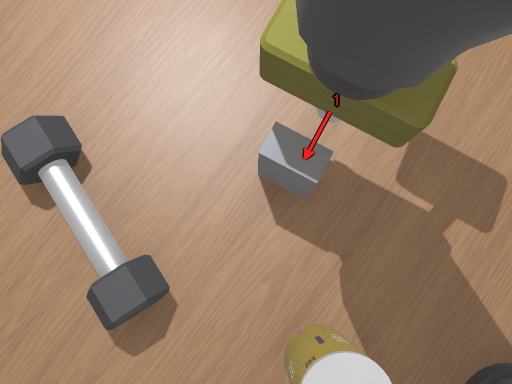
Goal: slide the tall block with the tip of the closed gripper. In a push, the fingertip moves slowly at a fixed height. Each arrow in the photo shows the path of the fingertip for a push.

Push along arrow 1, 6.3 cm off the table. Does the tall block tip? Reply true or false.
true

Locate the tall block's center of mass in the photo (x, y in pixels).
(291, 164)
